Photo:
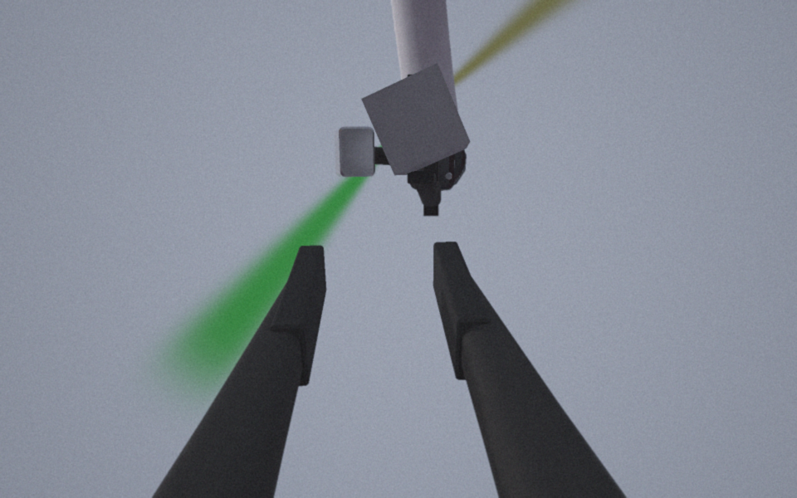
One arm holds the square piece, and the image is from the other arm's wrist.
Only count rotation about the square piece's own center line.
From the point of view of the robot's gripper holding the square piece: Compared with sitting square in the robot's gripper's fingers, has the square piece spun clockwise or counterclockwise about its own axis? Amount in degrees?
clockwise, 23.3°
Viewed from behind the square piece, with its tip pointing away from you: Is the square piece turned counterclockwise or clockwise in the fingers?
clockwise
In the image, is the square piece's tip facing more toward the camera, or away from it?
toward
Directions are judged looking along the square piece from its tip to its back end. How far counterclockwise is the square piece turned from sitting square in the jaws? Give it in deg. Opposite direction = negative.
23.3
